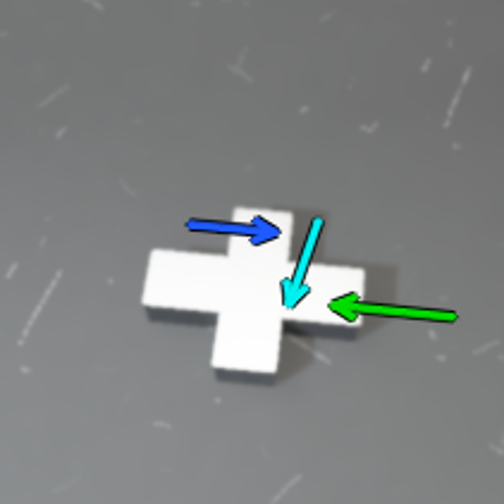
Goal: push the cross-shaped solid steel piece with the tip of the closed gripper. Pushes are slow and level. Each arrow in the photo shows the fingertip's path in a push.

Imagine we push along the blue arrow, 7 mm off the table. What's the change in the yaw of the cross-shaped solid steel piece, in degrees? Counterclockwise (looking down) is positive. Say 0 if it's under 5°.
-28
